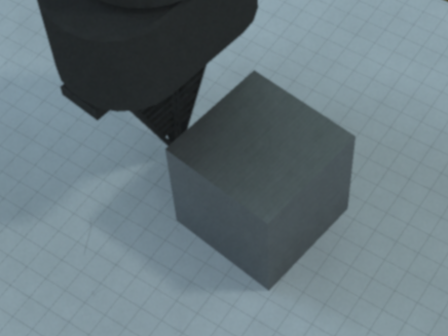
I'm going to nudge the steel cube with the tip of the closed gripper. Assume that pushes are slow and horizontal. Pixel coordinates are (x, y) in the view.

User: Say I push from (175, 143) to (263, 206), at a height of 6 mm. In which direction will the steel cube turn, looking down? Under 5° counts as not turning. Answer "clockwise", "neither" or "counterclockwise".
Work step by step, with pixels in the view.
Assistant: In the view, it goes mostly right.
The center of mass is at (261, 180). Projected to the push's height, it's at (262, 207).
The push's line passes through the center of mass.
Pushing right, through the center of mass, slides it with almost no turn.
Answer: neither
